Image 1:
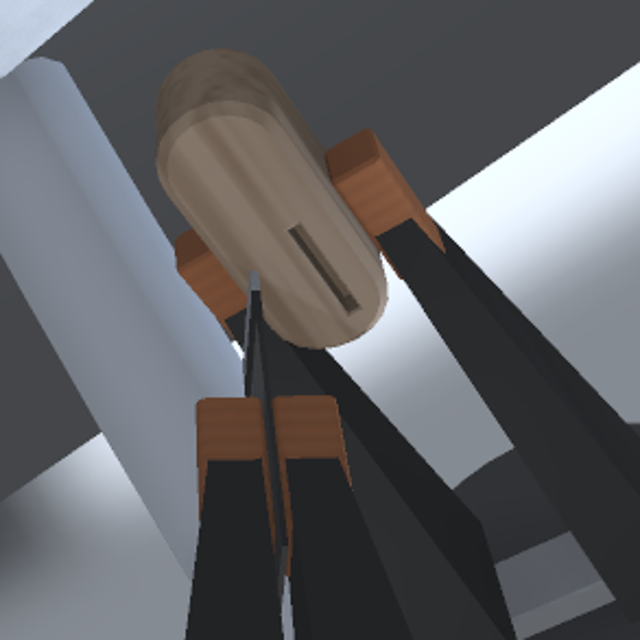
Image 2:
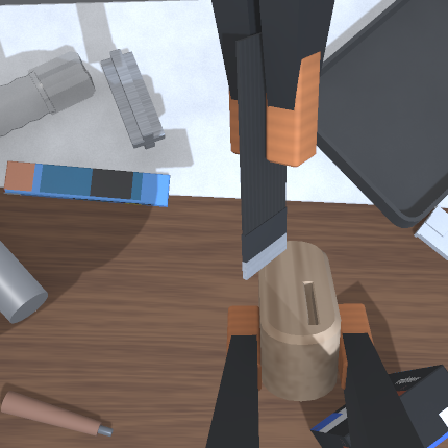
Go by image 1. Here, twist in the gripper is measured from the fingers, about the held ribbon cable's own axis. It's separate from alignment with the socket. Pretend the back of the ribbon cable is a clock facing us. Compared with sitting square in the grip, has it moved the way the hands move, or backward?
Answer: It has moved the way the hands move, 3°.
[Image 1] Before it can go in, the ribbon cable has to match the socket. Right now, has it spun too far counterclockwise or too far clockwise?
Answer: clockwise
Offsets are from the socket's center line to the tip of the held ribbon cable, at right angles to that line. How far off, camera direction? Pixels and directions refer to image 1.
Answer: 1 mm too far from the camera.
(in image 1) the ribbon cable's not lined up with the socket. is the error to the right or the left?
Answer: to the left
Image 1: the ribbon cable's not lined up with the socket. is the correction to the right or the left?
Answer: to the right
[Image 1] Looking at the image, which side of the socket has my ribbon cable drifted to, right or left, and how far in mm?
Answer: Left, 10 mm
